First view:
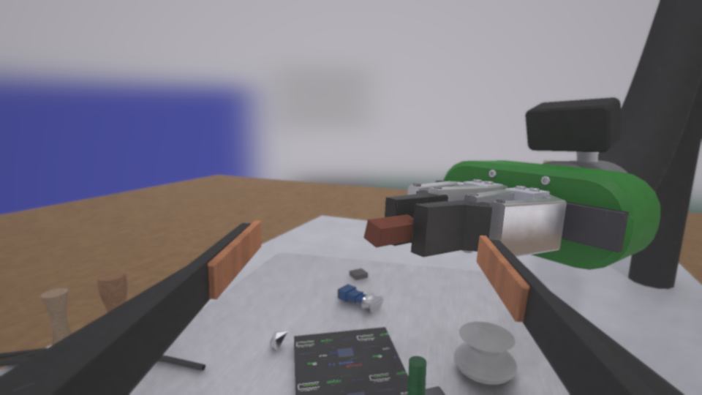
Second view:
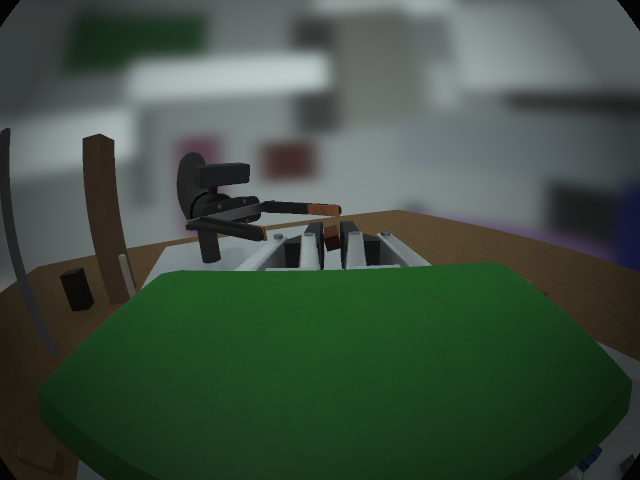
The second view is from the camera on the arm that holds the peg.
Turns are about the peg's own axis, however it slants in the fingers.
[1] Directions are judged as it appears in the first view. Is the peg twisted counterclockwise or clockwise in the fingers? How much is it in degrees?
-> Clockwise, 14°
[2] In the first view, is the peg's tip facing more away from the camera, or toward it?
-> Toward
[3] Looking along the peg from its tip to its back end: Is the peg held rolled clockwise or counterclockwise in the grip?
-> Clockwise
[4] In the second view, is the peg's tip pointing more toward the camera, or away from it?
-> Away
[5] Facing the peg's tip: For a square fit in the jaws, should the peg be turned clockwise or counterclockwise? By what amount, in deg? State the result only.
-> Counterclockwise, 14°
